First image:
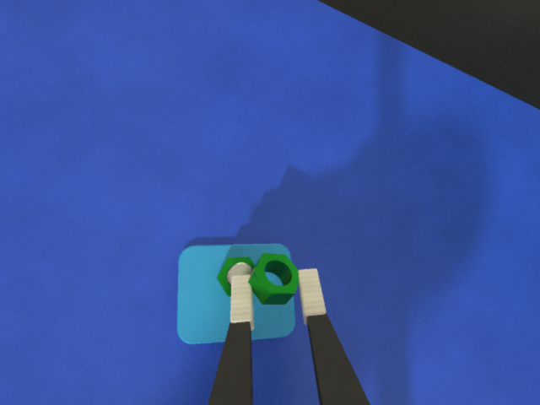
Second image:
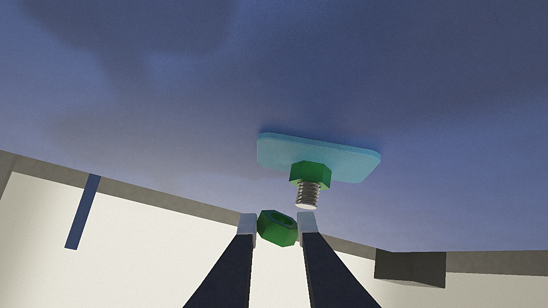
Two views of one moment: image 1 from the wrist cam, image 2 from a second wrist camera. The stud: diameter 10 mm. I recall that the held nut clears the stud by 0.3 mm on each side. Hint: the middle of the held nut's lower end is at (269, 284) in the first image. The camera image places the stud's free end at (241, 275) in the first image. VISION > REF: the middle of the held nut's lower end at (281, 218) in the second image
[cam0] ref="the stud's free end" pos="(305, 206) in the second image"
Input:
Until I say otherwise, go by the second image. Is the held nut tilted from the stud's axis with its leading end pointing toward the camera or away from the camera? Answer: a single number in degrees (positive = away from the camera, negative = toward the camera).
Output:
-27
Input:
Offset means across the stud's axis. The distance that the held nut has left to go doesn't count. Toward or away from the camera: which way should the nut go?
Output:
Away from the camera
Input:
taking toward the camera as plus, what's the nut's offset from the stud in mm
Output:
+4.7 mm
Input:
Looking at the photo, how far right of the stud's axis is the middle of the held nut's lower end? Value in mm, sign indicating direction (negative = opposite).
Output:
-9.4
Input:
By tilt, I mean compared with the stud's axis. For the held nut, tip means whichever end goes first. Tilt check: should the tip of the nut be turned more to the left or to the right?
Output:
left
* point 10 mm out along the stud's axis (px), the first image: (244, 273)
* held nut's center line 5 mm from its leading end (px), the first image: (274, 277)
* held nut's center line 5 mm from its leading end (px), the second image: (277, 229)
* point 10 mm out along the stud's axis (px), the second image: (302, 229)
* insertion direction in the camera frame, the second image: [0.17, -0.93, 0.33]
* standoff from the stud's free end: 7.8 mm
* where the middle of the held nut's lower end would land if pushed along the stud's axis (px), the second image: (284, 200)
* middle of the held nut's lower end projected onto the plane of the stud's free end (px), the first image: (266, 285)
